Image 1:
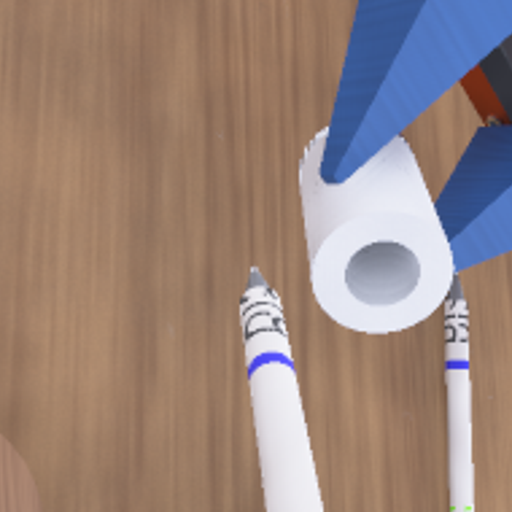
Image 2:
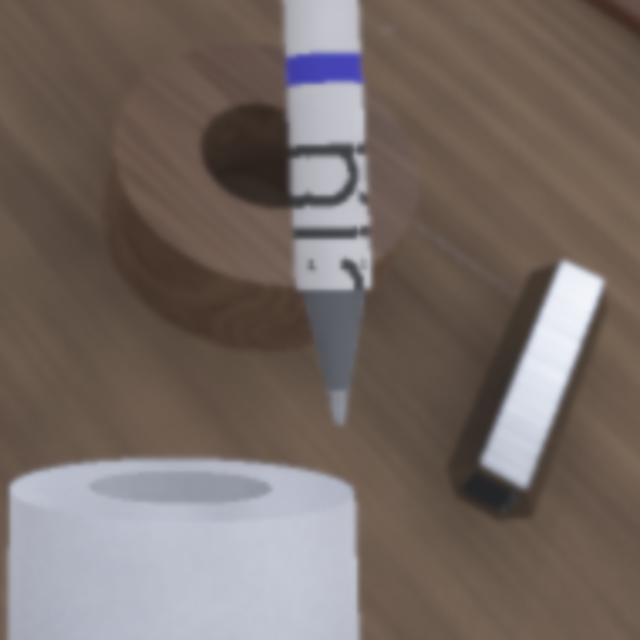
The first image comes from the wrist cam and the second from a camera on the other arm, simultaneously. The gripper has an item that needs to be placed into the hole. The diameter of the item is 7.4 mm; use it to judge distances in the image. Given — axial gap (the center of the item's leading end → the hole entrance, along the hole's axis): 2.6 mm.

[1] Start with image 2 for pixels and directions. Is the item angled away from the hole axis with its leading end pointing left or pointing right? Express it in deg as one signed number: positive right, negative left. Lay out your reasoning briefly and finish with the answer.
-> Leading end at (339, 424)
30 mm back along its center line: (325, 120)
If it were straight, that would be at (331, 122)
The difference has a component of 6.3 px left
At about 10.03 px/mm, that's 6.3 / 10.03 = 0.6 mm
Its tail end leans asin(0.6 / 30) = 1° that way, so its leading end points right
=> 1

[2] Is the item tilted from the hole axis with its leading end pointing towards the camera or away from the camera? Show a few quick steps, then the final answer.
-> If it were straight, the item would be seen about 83° from end-on
It's seen about 79° from end-on
Its tail end leans 83 - 79 = 4° towards the camera, so its leading end points away from the camera
=> away

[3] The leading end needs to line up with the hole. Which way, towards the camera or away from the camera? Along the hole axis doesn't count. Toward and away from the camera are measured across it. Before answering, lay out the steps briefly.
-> Image 2: leading end at (339, 424), hole at (180, 486)
Image 1: leading end at (253, 267), hole at (382, 274)
Let g be the gap along the axis, d the offset away from image 2's camera, and s the offset to the right in image 2
s ≈ 14.3 mm
In image 2 it looks 6.0 mm out along the axis: 0.99 g + 0.17 d - 0.01 s = 6.0
In image 1 it looks -23.5 mm across the axis (right is positive): -0.98 d - 0.18 s = -23.5
Solving: g = 2.5 mm, d = 21.4 mm
=> towards
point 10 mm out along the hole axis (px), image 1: (389, 301)
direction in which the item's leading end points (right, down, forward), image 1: [-0.10, -0.50, 0.86]
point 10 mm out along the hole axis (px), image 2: (179, 361)
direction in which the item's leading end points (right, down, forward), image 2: [0.03, 1.00, -0.08]
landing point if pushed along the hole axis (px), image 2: (340, 450)
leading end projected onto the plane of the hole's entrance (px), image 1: (253, 260)

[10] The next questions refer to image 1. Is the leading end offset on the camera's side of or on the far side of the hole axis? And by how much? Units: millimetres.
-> camera's side, 7.1 mm

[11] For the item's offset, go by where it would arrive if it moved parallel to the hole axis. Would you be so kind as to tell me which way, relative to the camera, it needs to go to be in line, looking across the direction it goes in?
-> Away from the camera
